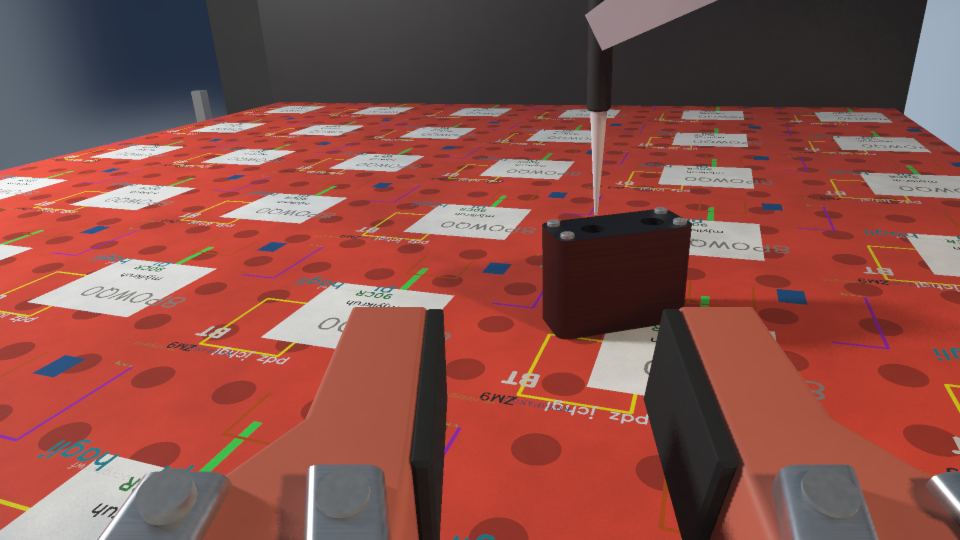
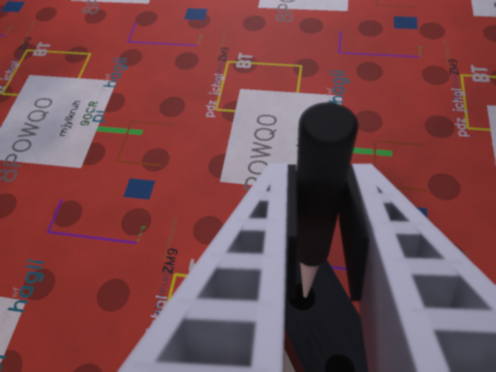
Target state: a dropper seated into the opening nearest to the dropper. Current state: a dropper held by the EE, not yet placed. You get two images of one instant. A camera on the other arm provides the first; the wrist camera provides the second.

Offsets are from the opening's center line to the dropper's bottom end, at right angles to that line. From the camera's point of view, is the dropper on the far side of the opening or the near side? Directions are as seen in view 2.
The near side
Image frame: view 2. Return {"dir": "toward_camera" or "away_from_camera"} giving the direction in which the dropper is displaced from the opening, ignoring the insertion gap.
{"dir": "toward_camera"}
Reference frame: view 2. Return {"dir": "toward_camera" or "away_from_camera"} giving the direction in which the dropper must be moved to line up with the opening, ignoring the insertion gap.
{"dir": "away_from_camera"}
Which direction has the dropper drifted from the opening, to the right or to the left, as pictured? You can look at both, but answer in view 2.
It has drifted to the right.
